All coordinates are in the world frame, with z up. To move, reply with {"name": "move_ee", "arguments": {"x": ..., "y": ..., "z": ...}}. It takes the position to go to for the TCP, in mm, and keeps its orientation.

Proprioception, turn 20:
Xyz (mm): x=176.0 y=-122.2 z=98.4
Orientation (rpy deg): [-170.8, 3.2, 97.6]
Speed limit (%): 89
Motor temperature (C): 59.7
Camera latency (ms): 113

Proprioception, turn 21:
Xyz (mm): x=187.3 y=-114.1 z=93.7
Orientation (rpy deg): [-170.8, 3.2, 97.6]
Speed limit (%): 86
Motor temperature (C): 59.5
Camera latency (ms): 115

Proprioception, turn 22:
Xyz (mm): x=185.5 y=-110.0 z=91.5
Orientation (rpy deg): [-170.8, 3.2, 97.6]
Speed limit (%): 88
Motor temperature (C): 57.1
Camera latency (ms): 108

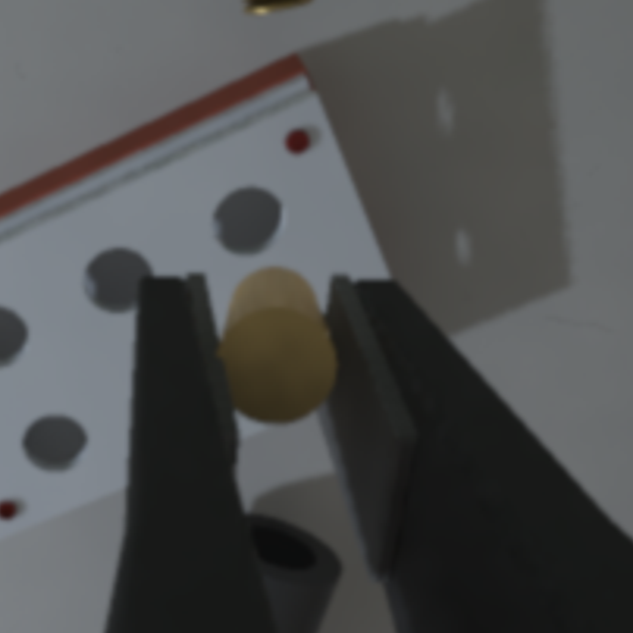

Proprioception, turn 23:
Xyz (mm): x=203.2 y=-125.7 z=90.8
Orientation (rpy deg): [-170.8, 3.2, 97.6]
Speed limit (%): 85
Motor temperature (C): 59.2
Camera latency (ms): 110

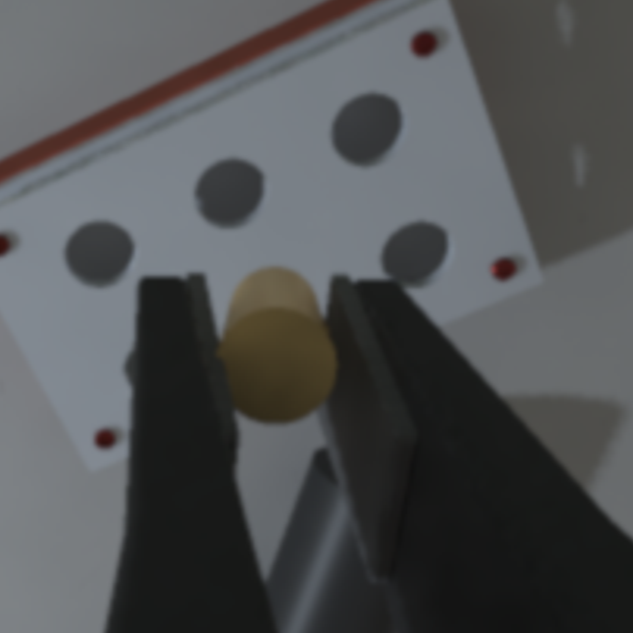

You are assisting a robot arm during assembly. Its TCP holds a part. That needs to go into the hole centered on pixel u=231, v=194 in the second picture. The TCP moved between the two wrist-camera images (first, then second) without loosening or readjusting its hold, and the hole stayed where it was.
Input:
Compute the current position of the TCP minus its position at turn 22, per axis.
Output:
x=17.7 y=-15.7 z=-0.7
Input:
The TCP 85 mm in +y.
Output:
{"name": "move_ee", "arguments": {"x": 203.2, "y": -40.7, "z": 90.8}}
